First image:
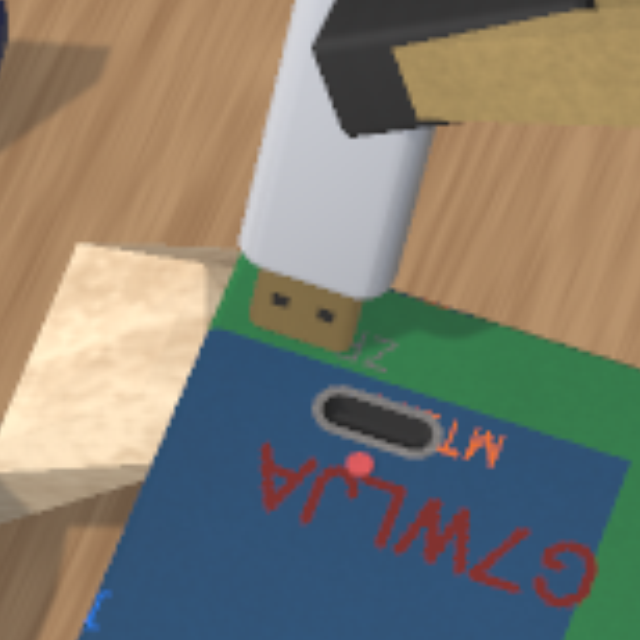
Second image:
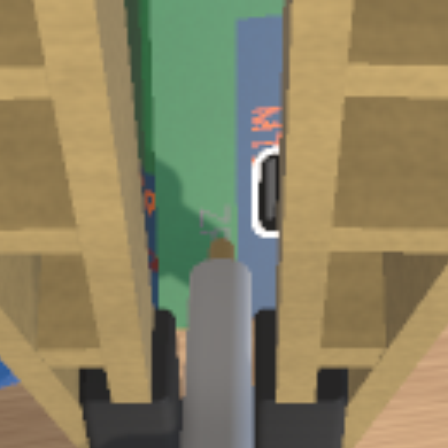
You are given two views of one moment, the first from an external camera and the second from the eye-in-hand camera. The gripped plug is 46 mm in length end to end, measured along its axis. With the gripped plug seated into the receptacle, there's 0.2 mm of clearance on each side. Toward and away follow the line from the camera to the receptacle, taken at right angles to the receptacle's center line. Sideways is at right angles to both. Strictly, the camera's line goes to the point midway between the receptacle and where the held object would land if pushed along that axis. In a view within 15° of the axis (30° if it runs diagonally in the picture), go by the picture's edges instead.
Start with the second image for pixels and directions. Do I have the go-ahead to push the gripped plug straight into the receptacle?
No. Tilt the gripped plug's back end 13.8 deg to the right and 7.3 deg further from the camera, pivoting on its tip. Move the gripped plug 0.83 cm to the right and 0.51 cm nearer to the camera. Then slide it straight in.

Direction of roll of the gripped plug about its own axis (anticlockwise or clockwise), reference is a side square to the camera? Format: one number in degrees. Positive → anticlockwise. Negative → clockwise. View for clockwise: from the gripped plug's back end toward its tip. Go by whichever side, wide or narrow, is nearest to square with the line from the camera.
1.6
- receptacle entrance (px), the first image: (377, 422)
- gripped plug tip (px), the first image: (299, 331)
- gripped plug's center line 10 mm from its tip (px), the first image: (324, 230)
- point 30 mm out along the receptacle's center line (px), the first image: (421, 187)
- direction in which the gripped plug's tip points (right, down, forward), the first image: [-0.10, 0.65, 0.75]
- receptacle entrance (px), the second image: (273, 192)
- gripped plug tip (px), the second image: (222, 273)
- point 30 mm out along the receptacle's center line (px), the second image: (373, 359)
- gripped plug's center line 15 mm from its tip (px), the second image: (220, 356)
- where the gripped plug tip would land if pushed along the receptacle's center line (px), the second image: (220, 270)
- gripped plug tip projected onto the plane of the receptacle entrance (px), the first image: (299, 334)
